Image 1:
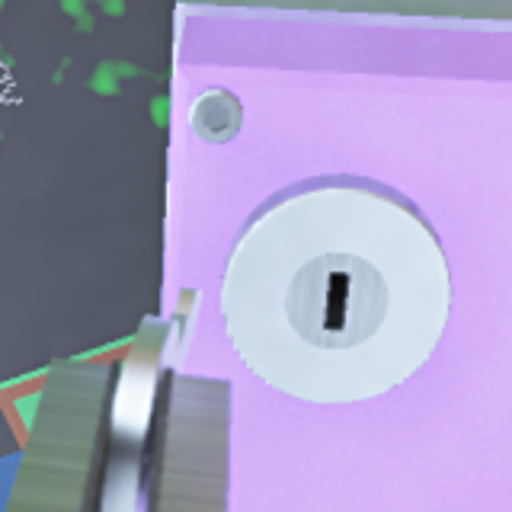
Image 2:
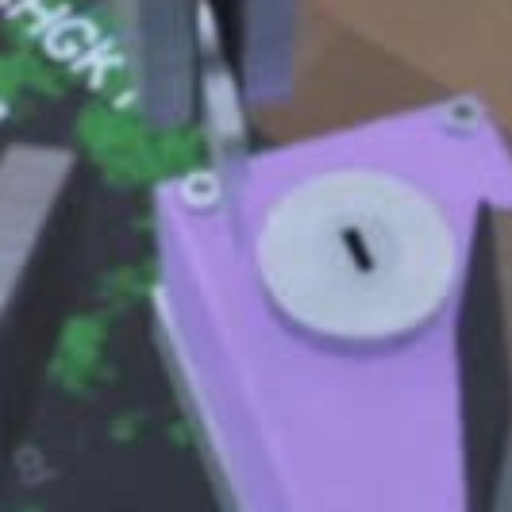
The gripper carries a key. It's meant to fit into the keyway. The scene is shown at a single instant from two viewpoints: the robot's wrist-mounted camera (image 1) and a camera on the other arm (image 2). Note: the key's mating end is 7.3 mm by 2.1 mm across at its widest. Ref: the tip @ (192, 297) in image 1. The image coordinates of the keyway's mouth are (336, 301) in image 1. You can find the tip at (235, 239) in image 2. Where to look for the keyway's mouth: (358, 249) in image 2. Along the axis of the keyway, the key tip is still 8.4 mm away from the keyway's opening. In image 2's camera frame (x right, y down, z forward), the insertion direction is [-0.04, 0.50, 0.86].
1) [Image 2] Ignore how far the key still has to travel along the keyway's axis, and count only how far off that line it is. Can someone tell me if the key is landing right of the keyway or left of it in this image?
It's landing left of it.

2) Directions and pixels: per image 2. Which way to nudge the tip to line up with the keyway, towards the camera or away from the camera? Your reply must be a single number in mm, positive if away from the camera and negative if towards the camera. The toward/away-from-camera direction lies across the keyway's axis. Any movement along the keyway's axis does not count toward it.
5.5

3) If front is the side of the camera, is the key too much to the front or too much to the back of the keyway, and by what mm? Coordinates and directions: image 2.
Too much to the front, 5.5 mm.

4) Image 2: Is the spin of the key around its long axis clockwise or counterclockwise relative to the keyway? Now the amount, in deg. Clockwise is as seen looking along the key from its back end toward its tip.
4.1° clockwise

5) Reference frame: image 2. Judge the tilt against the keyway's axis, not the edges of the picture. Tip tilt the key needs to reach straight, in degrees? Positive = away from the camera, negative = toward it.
-4.5°

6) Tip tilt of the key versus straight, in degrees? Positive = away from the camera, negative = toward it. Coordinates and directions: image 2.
+4.5°

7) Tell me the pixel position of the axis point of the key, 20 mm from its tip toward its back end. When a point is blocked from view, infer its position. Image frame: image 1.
(166, 367)

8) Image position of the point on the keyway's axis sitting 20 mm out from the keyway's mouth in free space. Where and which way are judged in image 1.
(346, 364)

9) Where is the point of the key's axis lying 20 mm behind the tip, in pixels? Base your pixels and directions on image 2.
(222, 163)

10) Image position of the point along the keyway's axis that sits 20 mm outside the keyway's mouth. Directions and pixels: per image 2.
(369, 169)

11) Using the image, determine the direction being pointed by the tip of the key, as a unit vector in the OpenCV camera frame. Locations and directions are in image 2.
[0.04, 0.44, 0.90]

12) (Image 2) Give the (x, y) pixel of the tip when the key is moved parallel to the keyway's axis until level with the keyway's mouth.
(234, 271)

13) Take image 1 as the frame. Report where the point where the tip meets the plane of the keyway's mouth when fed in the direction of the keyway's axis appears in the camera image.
(194, 273)

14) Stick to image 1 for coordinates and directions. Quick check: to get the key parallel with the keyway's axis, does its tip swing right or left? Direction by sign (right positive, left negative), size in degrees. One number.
-6.4

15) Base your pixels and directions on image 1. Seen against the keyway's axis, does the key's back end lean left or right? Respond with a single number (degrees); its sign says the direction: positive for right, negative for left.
-6.4
